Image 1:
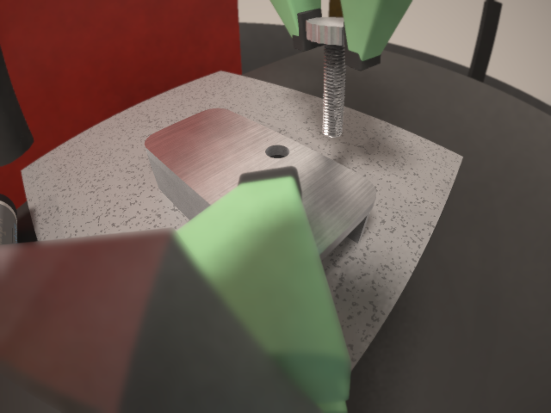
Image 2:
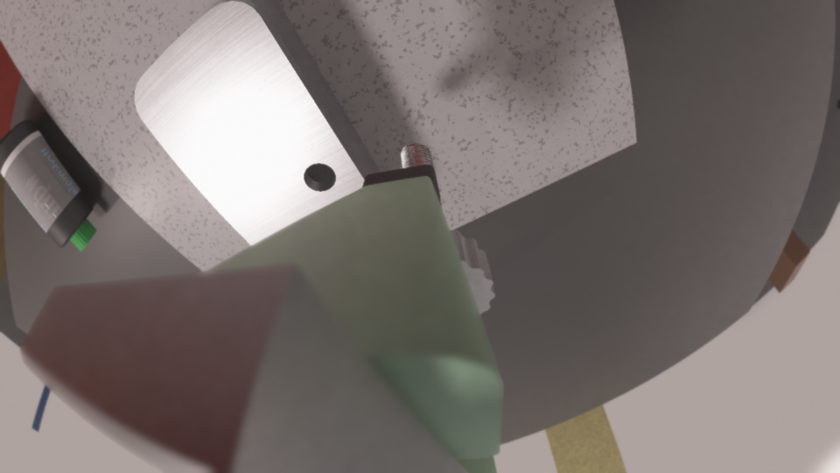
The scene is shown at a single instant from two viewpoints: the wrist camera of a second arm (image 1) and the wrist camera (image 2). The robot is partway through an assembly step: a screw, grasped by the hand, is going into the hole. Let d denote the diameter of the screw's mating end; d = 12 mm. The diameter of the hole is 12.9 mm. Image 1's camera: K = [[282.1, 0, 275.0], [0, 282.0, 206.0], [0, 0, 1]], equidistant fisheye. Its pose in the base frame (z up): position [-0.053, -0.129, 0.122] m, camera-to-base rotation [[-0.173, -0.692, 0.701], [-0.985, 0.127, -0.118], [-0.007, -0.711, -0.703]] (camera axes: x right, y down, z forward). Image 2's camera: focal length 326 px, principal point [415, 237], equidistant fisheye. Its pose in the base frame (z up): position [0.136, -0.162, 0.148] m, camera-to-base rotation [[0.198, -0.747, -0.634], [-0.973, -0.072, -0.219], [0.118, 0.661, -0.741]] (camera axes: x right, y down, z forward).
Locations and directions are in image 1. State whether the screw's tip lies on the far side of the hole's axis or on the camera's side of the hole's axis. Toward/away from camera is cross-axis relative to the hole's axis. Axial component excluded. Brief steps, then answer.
Image 1: leading end at [332, 132], hole at [277, 151]
Image 2: leading end at [416, 155], hole at [319, 177]
Let g be the gap along the axis, d the offset away from image 1's camera, and s the offset to the right in image 1
s ≈ 29.8 mm
In image 1 it looks 11.5 mm out along the axis: 0.83 g + 0.55 d - 0.07 s = 11.5
In image 2 it looks -16.2 mm out along the axis: 0.53 g - 0.84 d + 0.11 s = -16.2
Solving: g = 0.7 mm, d = 23.6 mm
=> far side
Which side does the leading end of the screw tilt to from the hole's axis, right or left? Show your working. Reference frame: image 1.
Leading end at [332, 132]
50 mm back along its center line: [335, 51]
If it were straight, that would be at [340, 50]
The difference has a component of 5.9 px left
At about 1.97 px/mm, that's 5.9 / 1.97 = 3.0 mm
Its rear end leans asin(3.0 / 50) = 3° that way, so its leading end points right
=> right
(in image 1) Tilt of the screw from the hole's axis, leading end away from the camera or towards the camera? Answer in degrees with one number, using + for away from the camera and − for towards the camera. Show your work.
If it were straight, the screw would be seen about 61° from end-on
It's seen about 58° from end-on
Its rear end leans 61 - 58 = 3° towards the camera, so its leading end points away from the camera
=> 3
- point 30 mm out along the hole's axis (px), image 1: [277, 99]
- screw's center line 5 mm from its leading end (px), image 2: [417, 162]
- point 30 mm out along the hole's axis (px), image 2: [308, 227]
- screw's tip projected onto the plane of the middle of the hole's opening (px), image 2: [416, 155]
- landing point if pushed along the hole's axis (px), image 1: [332, 133]
